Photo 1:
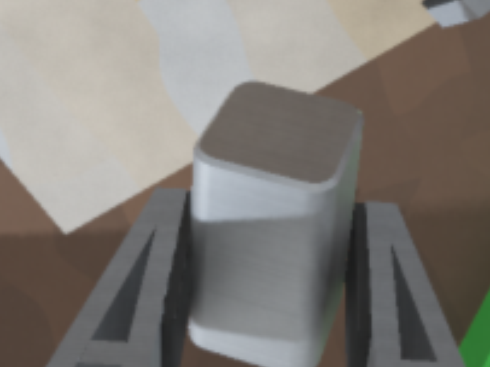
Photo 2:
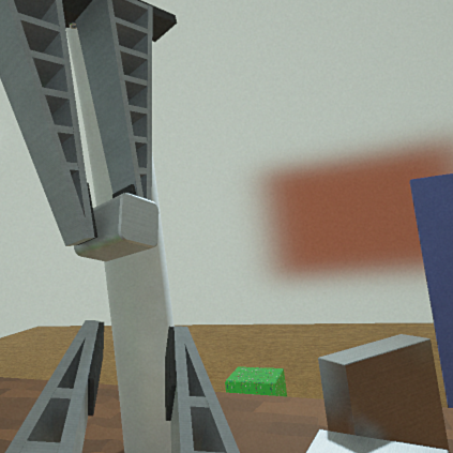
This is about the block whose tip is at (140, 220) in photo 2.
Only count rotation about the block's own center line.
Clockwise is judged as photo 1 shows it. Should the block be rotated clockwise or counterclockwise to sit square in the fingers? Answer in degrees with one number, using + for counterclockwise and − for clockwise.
+16
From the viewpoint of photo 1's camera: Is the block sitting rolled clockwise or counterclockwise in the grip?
clockwise
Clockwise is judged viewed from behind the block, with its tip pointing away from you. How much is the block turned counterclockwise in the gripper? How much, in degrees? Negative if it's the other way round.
+16
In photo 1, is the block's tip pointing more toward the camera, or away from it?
toward
